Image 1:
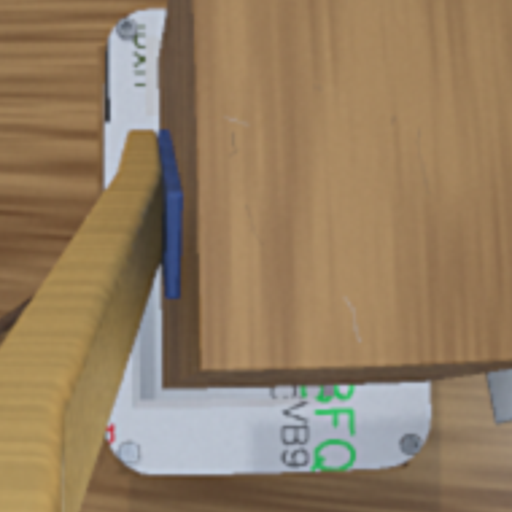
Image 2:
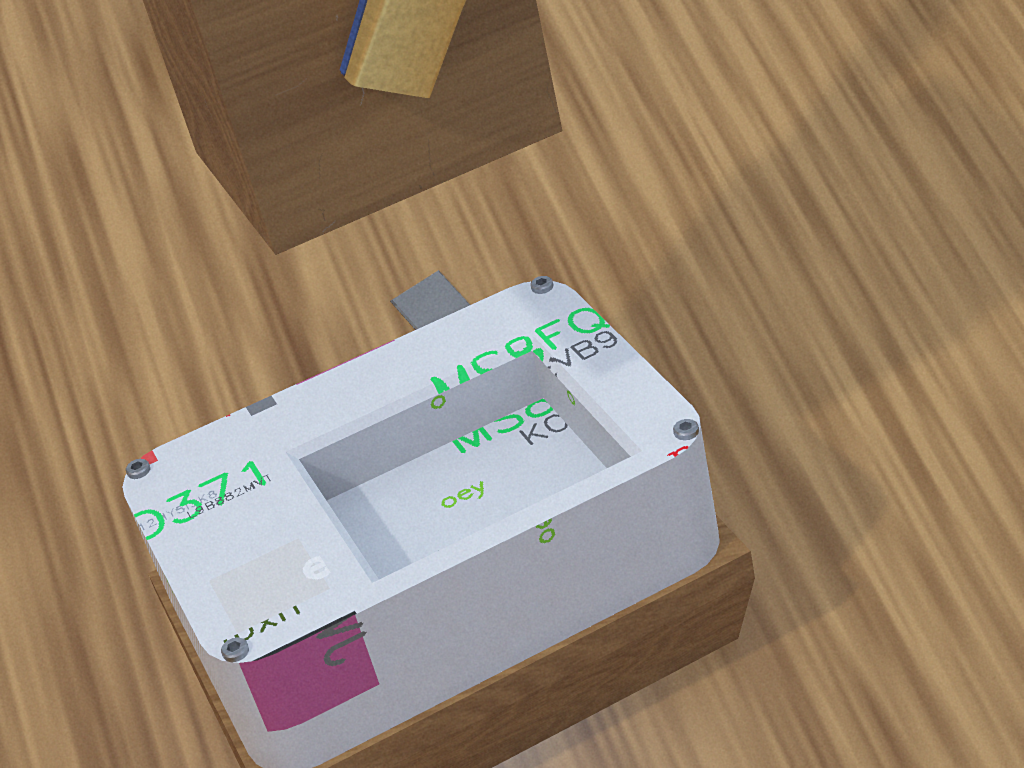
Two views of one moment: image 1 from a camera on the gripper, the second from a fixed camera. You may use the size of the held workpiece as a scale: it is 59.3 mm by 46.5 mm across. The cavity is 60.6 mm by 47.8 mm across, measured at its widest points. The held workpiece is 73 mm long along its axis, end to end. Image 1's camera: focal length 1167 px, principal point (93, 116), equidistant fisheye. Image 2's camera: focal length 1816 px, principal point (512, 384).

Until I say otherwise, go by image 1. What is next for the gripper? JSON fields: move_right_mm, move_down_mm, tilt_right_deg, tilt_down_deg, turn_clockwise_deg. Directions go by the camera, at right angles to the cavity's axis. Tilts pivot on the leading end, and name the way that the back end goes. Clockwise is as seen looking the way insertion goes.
{"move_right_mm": 0.1, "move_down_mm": -0.3, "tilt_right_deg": 0, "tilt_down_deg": 0, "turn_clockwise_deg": 0}
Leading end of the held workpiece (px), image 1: (290, 219)
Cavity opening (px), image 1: (237, 275)
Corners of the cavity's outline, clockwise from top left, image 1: (138, 154), (327, 154), (336, 396), (140, 400)
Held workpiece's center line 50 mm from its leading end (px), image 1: (350, 155)
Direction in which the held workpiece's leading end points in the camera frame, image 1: [0.00, 0.26, 0.97]
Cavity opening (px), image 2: (458, 451)
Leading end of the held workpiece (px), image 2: (374, 142)
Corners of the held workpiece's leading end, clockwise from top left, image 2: (196, 153), (459, 44), (562, 131), (275, 255)
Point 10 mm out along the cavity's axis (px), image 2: (449, 417)
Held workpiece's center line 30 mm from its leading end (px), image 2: (335, 4)
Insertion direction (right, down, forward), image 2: [0.19, 0.77, 0.61]
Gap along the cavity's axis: 80 mm
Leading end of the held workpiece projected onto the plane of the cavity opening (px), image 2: (460, 451)
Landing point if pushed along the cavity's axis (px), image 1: (236, 276)
